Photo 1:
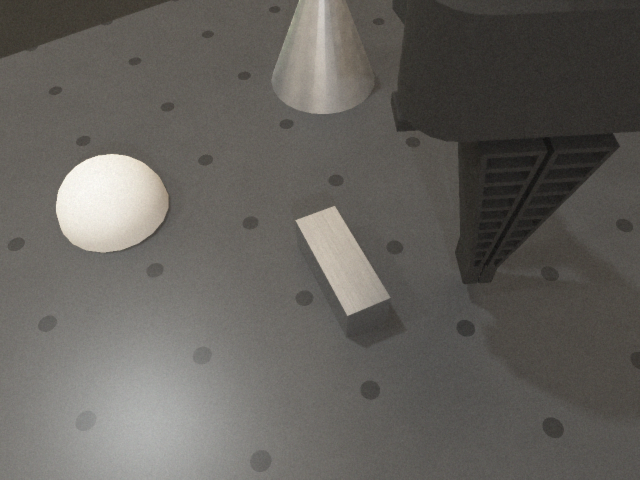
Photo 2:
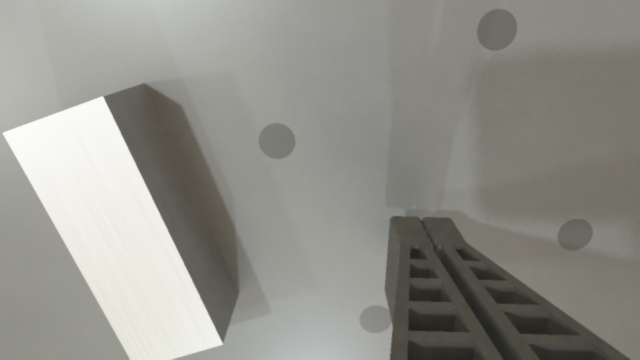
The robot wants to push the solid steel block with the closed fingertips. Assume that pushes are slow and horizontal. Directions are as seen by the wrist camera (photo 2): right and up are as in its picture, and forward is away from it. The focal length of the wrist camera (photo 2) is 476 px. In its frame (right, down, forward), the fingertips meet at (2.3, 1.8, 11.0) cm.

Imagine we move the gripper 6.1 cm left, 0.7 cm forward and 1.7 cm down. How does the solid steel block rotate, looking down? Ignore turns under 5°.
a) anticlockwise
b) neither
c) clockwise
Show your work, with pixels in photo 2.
The push goes from (417, 255) to (162, 322).
In photo 2, it goes mostly left.
The center of mass is at (140, 225). Projected to the push's height, it's at (137, 228).
The push's line passes below the center of mass.
Pushing left, below the center of mass, turns it clockwise.
Answer: c
